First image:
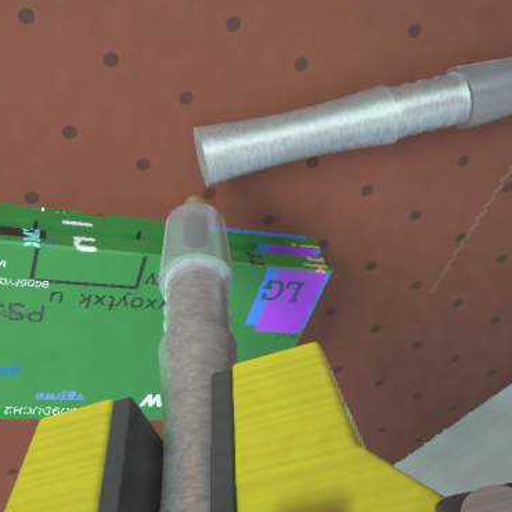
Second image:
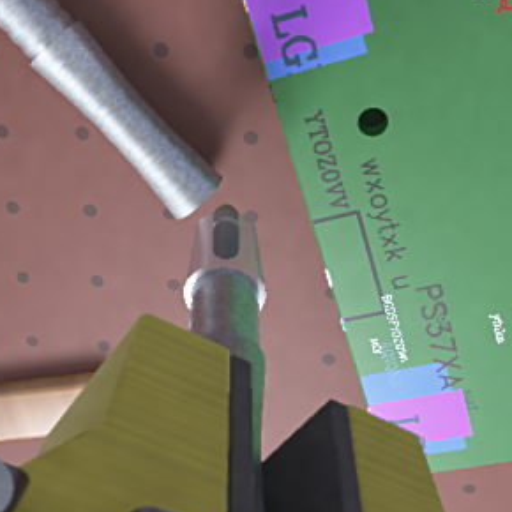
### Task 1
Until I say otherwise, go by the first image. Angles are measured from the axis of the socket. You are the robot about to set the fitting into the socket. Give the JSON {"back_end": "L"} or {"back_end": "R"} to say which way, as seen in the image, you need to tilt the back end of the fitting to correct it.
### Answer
{"back_end": "R"}
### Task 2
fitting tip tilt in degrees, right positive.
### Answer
11.1
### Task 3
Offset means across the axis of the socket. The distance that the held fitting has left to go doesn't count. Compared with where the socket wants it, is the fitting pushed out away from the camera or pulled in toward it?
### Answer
Pulled in
